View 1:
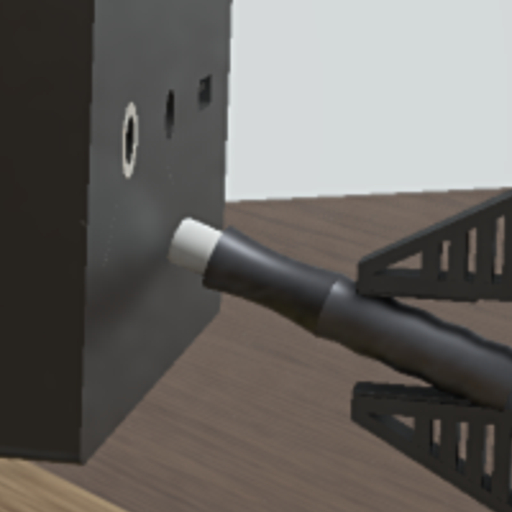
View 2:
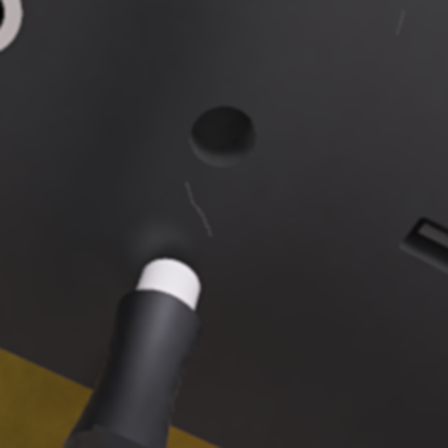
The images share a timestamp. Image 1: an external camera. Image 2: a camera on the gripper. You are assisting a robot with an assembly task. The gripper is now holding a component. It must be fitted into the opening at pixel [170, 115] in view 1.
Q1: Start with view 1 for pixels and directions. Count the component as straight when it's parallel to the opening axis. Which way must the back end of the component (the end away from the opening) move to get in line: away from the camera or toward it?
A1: Away from the camera
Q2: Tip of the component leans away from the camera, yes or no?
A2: Yes
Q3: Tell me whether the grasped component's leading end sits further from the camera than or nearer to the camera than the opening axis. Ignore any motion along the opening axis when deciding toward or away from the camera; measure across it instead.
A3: Further
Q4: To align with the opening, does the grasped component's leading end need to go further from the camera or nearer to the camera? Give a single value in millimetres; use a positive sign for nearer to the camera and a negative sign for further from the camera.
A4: +6.6
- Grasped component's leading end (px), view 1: x=178, y=239
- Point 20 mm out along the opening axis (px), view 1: x=299, y=122
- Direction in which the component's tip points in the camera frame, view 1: [-0.86, -0.37, 0.36]
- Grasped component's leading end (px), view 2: x=171, y=280
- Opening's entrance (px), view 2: x=223, y=136
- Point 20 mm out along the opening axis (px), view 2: x=246, y=216
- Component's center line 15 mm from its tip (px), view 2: x=140, y=376
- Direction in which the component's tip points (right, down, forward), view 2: [0.30, -0.50, 0.81]
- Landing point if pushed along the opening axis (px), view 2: x=170, y=274
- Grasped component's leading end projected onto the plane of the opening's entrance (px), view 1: x=169, y=238
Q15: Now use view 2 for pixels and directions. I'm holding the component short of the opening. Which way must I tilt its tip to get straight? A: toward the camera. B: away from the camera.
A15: B
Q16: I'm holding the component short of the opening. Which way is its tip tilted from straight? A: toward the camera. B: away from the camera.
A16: A
